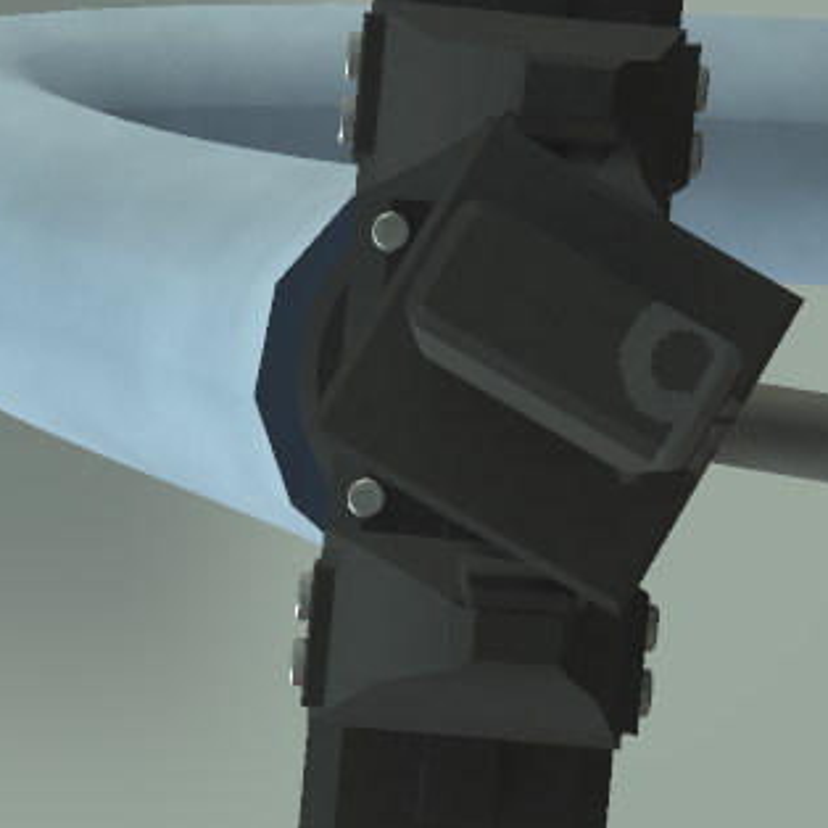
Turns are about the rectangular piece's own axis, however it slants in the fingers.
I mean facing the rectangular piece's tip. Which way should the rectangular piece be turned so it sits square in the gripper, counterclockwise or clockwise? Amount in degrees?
counterclockwise, 25°
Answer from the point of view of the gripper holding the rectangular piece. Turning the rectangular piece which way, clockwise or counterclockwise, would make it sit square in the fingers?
clockwise
